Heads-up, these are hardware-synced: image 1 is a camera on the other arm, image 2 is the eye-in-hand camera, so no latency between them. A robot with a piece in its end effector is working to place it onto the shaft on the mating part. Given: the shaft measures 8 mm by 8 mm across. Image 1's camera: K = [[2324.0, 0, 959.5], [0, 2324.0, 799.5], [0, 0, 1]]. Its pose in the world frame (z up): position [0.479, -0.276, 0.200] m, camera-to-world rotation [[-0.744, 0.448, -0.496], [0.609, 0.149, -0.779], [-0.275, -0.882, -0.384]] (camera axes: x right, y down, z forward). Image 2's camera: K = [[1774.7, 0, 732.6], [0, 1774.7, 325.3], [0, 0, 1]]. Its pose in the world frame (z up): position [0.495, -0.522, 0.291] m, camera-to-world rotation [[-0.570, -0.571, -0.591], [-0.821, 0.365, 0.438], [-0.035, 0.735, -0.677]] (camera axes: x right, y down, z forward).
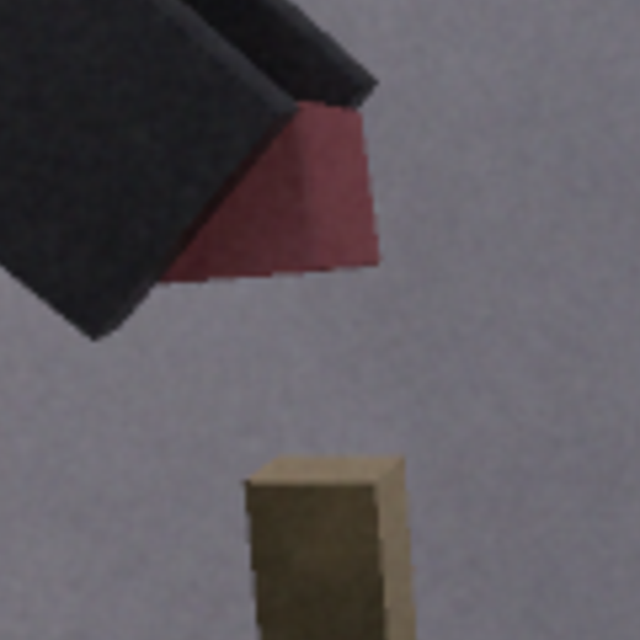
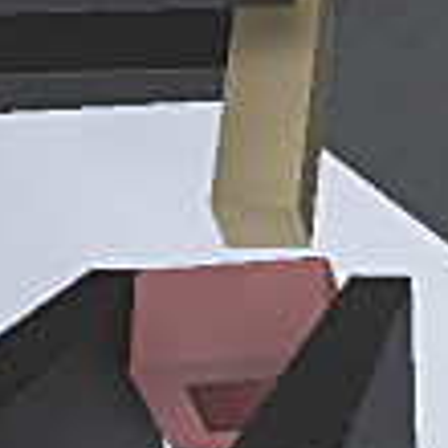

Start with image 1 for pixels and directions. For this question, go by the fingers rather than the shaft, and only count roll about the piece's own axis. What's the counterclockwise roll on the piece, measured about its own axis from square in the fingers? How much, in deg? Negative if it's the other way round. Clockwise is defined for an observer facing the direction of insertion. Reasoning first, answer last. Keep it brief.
Across its leading end, its midline runs from [92, 289] to [356, 268]
Square in the fingers, that would run from [92, 289] to [356, 268]
So it's rolled about 0°
So: 0
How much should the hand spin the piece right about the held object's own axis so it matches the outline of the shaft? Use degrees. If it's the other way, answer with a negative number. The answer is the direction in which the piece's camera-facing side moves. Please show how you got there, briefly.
Across its leading end, its midline runs from [92, 289] to [356, 268]
Matched to the shaft, that would run from [93, 289] to [355, 268]
So it's rolled about 1° right
So: -1
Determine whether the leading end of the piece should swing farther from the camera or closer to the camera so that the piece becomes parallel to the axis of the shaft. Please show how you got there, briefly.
If it were straight, the piece would be seen about 83° from end-on
It's seen about 90° from end-on
Its tail end leans 90 - 83 = 7° farther from the camera, so its leading end points closer to the camera
So: Farther
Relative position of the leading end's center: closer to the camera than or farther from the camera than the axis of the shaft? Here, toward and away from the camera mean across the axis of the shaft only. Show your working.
Image 1: leading end at [224, 278], shaft at [325, 468]
Image 2: leading end at [251, 310], shaft at [261, 227]
Let g be the gap along the axis, d the offset away from image 1's camera, and s the offset to the right in image 1
s ≈ -5.0 mm
In image 1 it looks 11.7 mm out along the axis: 0.98 g + 0.19 d = 11.7
In image 2 it looks 0.0 mm across the axis (right is positive): 0.87 d + 0.48 s = 0.0
Solving: g = 11.4 mm, d = 2.8 mm
So: Farther
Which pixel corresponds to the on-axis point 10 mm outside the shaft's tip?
[312, 306]
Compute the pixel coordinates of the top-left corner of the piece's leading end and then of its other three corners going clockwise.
[45, 293], [133, 285], [384, 265], [325, 271]
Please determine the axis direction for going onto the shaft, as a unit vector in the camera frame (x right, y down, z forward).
[-0.01, 0.94, 0.33]
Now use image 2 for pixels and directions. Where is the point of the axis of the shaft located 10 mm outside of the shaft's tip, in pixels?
[249, 323]
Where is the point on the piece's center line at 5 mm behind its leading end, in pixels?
[249, 359]
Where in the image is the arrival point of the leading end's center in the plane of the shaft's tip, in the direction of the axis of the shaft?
[264, 198]
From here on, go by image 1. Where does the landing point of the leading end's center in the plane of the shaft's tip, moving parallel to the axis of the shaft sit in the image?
[241, 463]
